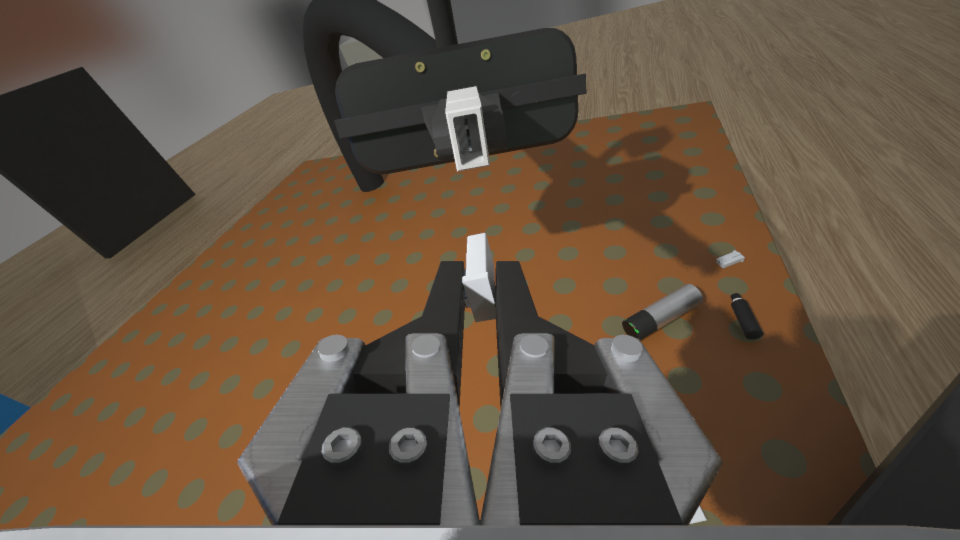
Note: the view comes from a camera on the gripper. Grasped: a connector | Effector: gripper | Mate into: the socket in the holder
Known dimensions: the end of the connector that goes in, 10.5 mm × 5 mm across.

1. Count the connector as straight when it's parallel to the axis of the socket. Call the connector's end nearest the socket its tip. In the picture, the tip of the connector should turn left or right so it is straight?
left
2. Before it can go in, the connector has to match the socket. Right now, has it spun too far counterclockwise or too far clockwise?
counterclockwise
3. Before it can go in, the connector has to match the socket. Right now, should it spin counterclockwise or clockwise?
clockwise
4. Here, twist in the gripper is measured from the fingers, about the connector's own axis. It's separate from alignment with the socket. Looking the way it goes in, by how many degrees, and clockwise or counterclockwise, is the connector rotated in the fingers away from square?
It's rotated 13° counterclockwise away from square.
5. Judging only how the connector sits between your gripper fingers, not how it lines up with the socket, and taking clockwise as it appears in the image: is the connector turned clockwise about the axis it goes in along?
No
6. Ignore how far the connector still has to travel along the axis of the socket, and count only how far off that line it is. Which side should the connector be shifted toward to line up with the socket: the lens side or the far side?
the lens side
